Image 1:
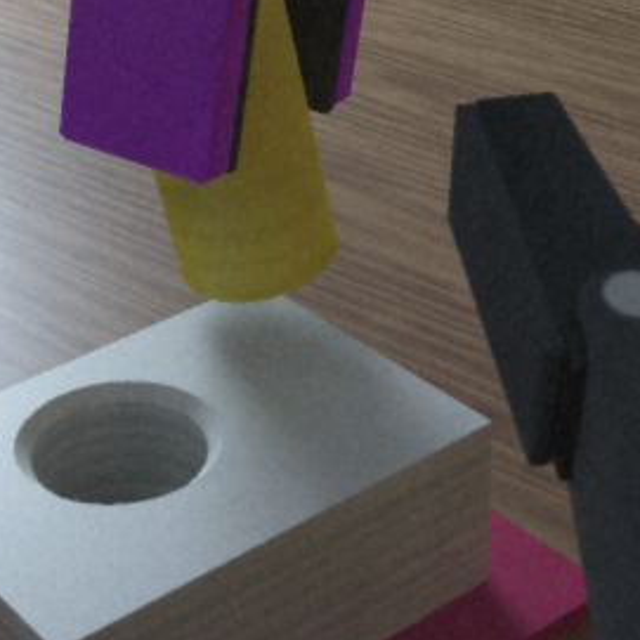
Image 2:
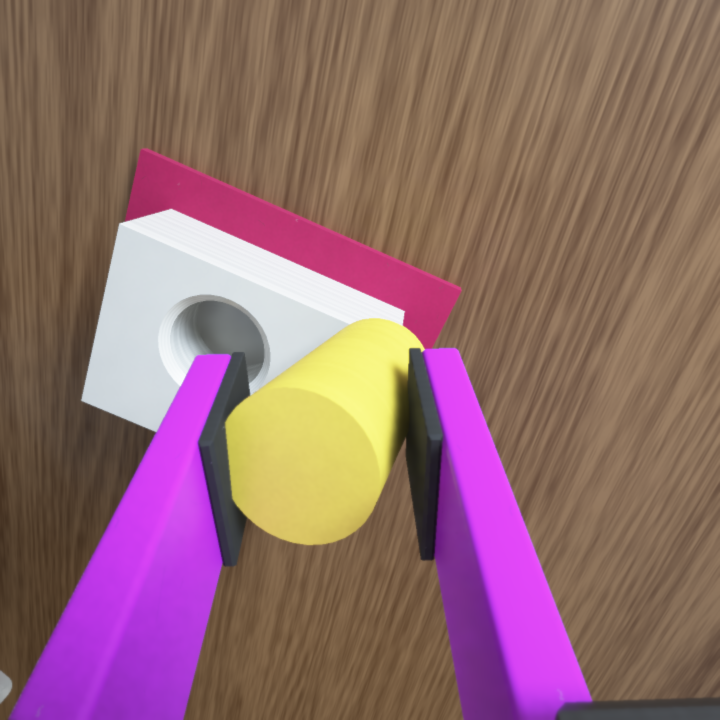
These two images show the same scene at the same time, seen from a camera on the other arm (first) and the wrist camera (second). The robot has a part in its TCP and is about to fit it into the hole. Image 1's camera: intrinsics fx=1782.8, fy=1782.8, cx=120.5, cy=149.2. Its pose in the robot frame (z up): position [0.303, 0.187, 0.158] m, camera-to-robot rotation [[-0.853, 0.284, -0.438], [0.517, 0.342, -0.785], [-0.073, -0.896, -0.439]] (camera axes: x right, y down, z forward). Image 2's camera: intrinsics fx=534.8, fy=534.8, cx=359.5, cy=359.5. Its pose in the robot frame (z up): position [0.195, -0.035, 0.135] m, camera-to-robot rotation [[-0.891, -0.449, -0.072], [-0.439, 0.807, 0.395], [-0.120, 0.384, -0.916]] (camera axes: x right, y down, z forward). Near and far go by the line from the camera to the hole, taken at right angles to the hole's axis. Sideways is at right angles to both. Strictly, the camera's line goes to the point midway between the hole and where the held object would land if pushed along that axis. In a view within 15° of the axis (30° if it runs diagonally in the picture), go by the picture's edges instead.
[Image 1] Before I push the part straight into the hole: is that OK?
No. Swing the part's rear end 10 degrees right and 3 degrees farther from the camera, pivoting on its leading end. Move the part 20 mm left and 32 mm closer to the camera. Then push it straight in.
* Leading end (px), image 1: (259, 254)
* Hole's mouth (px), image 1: (118, 439)
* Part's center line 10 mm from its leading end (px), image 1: (244, 194)
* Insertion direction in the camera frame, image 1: [0.07, 0.90, 0.44]
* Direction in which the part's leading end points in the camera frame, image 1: [0.25, 0.84, 0.48]
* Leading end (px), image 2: (376, 370)
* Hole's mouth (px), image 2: (213, 350)
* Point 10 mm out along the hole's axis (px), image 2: (196, 368)
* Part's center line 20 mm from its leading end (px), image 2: (349, 403)
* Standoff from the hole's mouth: 7 mm
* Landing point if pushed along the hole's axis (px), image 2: (379, 357)
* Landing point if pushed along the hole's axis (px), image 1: (261, 298)
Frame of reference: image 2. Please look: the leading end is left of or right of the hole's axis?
Right
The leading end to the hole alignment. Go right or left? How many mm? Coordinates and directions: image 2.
32 mm left
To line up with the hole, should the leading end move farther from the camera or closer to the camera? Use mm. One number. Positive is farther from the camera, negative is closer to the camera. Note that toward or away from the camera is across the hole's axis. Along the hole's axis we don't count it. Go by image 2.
20
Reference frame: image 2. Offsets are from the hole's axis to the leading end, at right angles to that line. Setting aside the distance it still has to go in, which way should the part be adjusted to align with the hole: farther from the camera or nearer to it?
Farther
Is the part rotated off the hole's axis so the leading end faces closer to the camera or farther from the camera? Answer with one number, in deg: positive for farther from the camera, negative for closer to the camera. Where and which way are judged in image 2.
1
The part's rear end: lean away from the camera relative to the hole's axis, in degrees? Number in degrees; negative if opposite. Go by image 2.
-1
